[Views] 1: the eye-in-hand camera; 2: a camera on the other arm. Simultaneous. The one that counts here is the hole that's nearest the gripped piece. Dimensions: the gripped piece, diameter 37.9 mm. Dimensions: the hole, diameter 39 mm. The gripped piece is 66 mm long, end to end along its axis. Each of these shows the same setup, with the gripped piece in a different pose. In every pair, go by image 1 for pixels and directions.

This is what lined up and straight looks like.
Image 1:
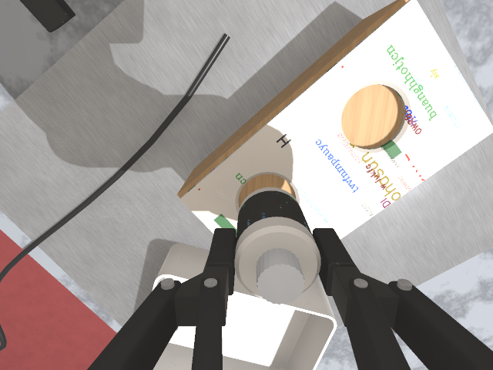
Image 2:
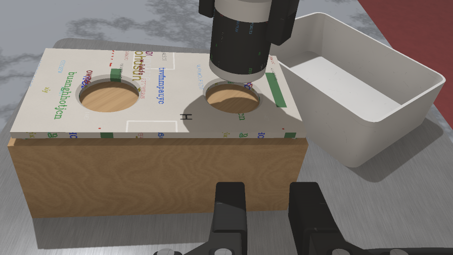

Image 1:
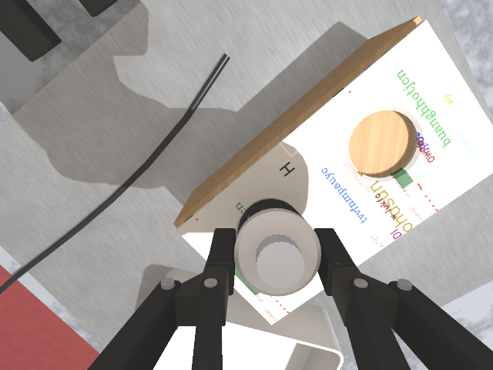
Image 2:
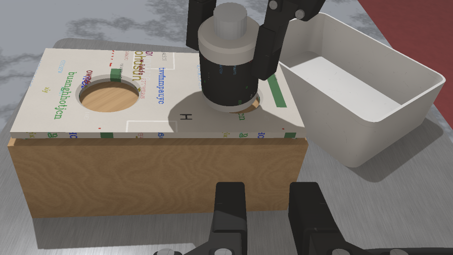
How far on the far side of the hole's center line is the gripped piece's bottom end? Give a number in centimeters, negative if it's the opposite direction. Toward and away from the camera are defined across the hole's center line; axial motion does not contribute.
-0.55
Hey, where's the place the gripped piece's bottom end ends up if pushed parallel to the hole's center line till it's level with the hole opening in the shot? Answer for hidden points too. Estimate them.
(269, 225)
